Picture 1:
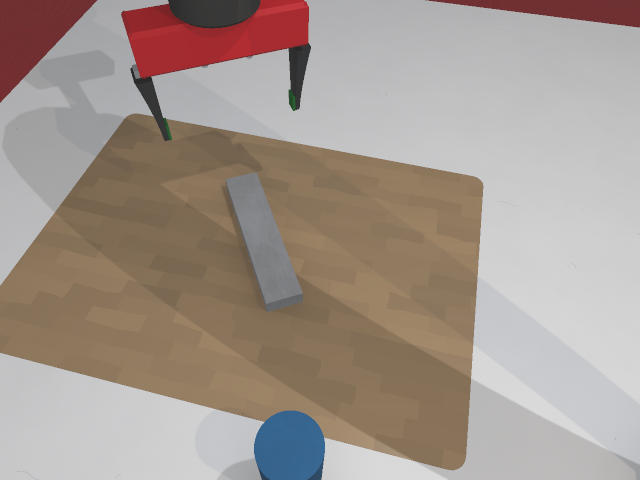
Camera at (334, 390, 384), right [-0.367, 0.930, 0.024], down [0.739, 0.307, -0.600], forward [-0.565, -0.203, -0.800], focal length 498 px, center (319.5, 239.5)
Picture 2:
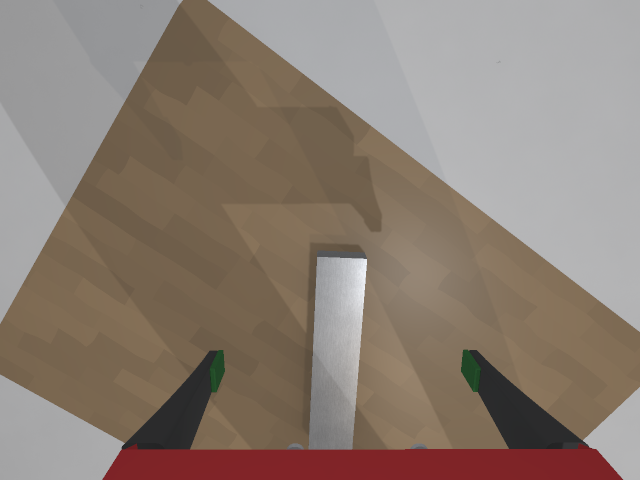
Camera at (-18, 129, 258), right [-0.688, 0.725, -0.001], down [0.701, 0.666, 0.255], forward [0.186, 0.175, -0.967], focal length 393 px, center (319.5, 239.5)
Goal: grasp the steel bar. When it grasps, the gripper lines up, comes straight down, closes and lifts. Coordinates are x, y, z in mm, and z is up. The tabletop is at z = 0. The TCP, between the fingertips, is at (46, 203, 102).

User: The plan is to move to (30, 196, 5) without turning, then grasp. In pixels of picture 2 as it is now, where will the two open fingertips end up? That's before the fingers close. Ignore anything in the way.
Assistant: (266, 260) and (422, 260)

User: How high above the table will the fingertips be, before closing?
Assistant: 5 mm

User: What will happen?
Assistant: It swings in the fingers, since they grip too far from its center of mass.
